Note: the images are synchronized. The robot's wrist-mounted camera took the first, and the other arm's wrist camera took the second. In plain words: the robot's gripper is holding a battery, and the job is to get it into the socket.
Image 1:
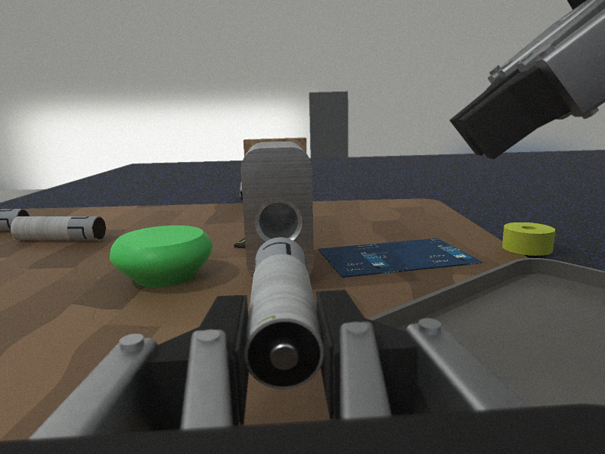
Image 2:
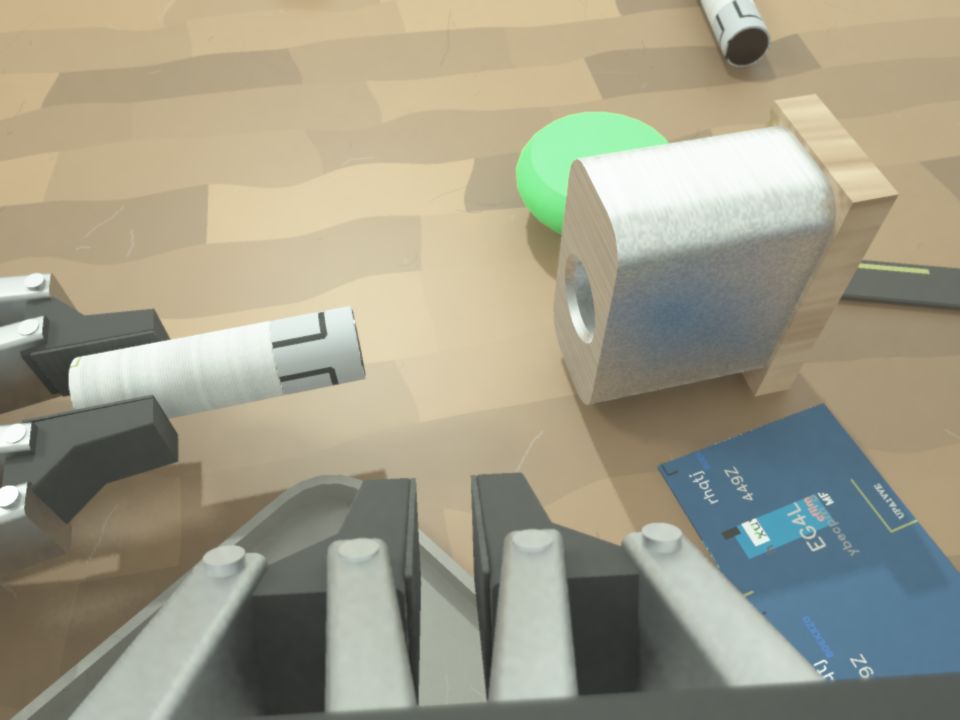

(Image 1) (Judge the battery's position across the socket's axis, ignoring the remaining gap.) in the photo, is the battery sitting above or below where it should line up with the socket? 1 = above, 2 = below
2

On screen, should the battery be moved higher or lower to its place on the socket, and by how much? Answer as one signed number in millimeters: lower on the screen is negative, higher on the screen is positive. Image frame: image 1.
+0.9 mm
